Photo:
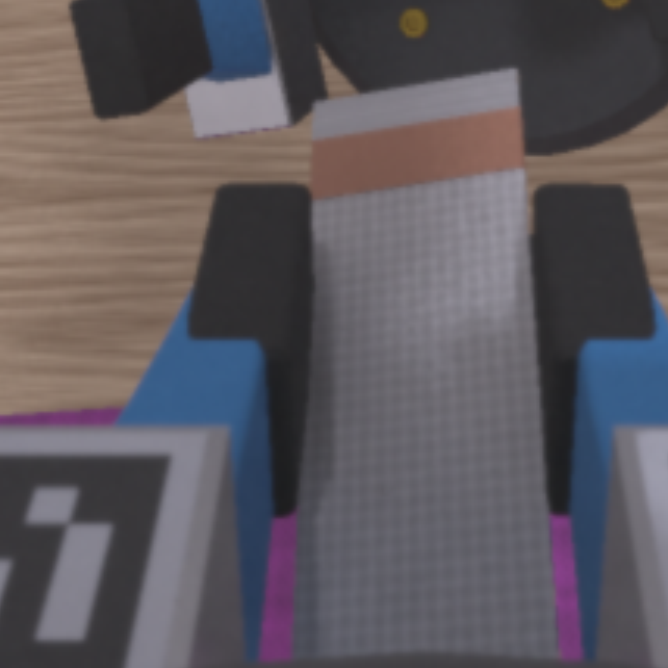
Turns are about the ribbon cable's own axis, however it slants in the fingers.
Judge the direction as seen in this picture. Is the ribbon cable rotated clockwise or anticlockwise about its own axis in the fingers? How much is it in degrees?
Anticlockwise, 16°
